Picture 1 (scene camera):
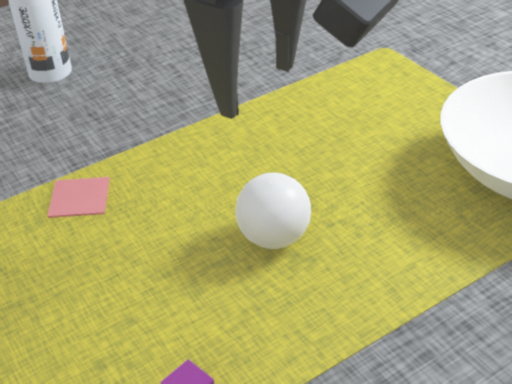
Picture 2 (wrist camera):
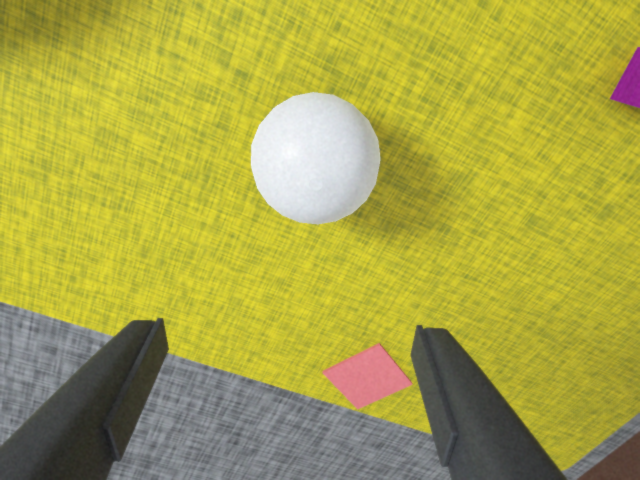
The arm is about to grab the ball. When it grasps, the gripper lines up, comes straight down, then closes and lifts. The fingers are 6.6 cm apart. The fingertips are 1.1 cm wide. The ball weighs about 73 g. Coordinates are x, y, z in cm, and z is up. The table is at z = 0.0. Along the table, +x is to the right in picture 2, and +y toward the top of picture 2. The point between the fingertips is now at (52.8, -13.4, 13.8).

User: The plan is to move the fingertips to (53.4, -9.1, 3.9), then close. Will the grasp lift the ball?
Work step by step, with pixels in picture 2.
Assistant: Open fingertips: (235, 96) and (389, 103)
Their height above the table: 3.9 cm
Way in: clear.
The fingers overlap it by 1.0 cm from their tips.
They meet a corner or a slope.
That's too steep for friction to hold.
Answer: No

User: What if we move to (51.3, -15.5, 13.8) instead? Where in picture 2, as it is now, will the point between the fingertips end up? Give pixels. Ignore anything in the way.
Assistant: (241, 392)

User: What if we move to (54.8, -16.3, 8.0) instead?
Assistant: (346, 291)
